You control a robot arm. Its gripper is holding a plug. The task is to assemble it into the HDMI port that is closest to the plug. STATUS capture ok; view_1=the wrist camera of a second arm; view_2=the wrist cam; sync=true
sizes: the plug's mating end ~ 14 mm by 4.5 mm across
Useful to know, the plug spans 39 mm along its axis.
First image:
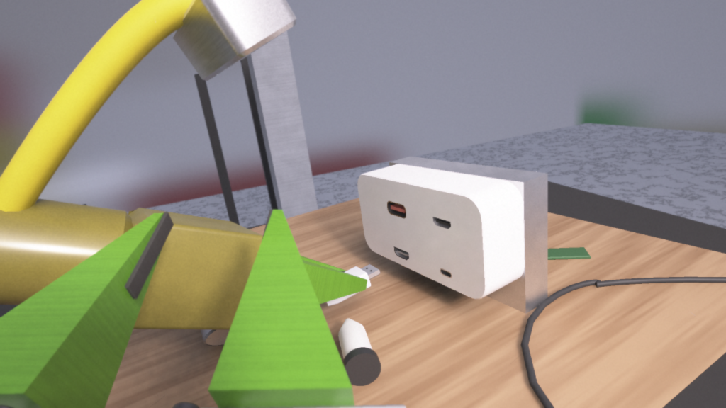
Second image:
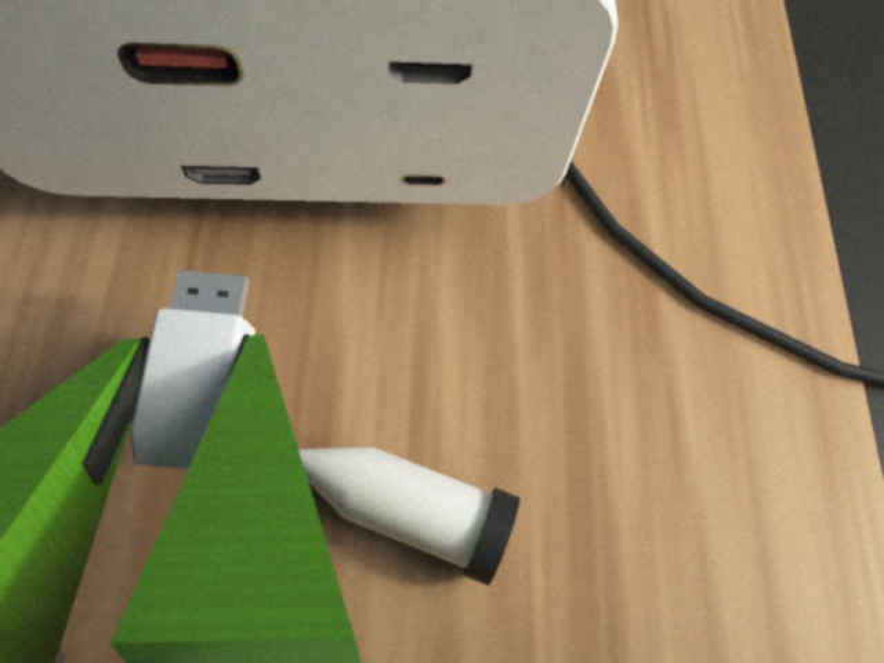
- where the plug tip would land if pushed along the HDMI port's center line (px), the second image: (227, 185)
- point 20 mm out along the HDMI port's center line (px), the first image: (377, 263)
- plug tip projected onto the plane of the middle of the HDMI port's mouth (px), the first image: (402, 258)
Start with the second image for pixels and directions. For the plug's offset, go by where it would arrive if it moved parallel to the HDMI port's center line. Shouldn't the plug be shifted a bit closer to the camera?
Yes
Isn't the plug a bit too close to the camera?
No
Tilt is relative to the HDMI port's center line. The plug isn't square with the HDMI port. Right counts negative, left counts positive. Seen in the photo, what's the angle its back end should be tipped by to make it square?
-4°
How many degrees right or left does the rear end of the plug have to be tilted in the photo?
4° right.
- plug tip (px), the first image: (375, 269)
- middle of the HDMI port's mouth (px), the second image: (222, 175)
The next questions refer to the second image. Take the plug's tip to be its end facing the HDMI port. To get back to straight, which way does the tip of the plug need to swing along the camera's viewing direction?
Away from the camera
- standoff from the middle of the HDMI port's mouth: 22.3 mm
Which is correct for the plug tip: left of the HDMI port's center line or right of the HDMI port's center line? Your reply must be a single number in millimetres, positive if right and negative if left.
1.1
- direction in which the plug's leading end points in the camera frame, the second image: [0.11, -0.96, 0.26]
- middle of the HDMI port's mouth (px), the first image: (401, 253)
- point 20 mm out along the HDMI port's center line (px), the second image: (212, 258)
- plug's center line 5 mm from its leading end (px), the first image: (369, 273)
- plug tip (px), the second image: (215, 276)
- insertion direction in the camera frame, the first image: [0.83, -0.27, 0.49]
